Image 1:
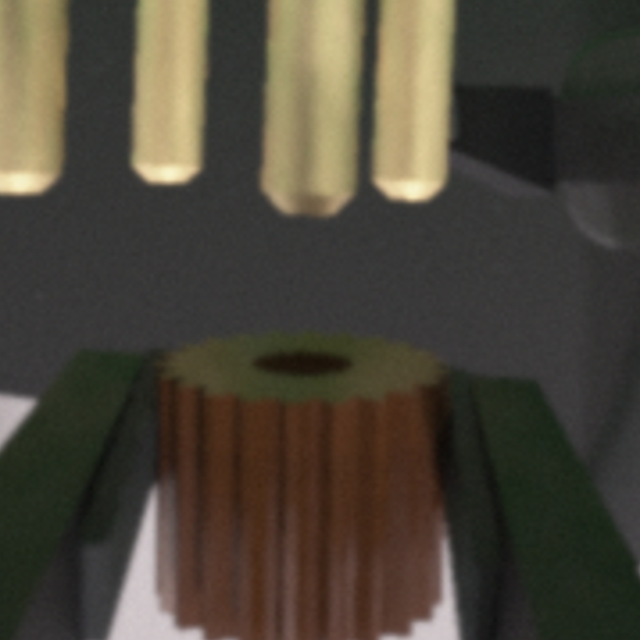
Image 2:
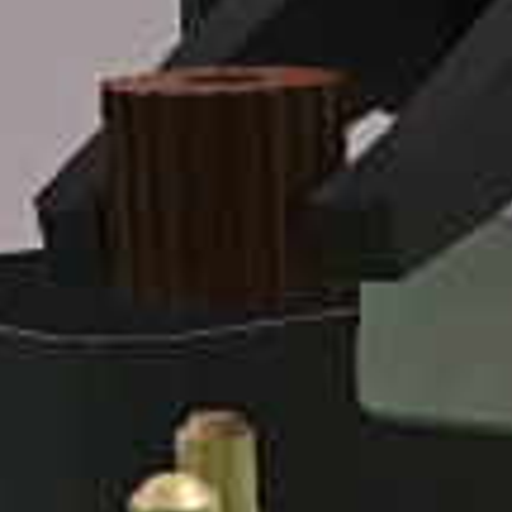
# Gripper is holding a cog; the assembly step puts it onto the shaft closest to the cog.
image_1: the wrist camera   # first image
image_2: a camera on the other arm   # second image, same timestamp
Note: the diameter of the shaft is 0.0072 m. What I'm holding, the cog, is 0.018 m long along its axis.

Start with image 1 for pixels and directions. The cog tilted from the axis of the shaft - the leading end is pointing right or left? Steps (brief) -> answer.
Leading end at (303, 363)
10 mm back along its center line: (301, 490)
If it were straight, that would be at (297, 492)
The difference has a component of 3.7 px right
At about 13.13 px/mm, that's 3.7 / 13.13 = 0.3 mm
Its tail end leans asin(0.3 / 10) = 2° that way, so its leading end points left
=> Left
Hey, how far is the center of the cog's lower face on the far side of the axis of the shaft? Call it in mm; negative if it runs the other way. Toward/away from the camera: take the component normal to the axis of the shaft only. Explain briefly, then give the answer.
Image 1: leading end at (303, 363), shaft at (307, 212)
Image 2: leading end at (232, 284), shaft at (213, 414)
Let g be the gap along the axis, d the offset away from image 1's camera, and s the offset to the right in image 1
s ≈ 0.2 mm
In image 1 it looks 11.5 mm out along the axis: 1.0 g - 0.08 d = 11.5
In image 2 it looks 2.3 mm across the axis (right is positive): -0.48 d + 0.87 s = 2.3
Solving: g = 11.1 mm, d = -4.4 mm
=> -4.4
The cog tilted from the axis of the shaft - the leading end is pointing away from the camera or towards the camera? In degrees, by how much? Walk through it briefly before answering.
Leading end at (303, 363)
10 mm back along its center line: (301, 490)
If it were straight, that would be at (297, 492)
The difference has a component of 2.1 px away from the camera
At about 3.96 px/mm, that's 2.1 / 3.96 = 0.5 mm
Its tail end leans asin(0.5 / 10) = 3° that way, so its leading end points towards the camera
=> Towards, 3°
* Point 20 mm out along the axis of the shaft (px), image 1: (296, 461)
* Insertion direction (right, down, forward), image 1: [0.04, -1.00, -0.05]
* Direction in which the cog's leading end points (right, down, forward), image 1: [0.02, -0.99, -0.10]
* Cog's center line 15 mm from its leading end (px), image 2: (224, 113)
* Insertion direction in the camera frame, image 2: [0.03, 0.94, 0.35]
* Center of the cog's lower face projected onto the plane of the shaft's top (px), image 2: (238, 406)
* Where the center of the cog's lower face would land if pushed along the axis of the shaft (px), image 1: (309, 216)
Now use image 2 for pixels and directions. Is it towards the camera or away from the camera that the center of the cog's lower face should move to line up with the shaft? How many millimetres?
Towards, 3.9 mm
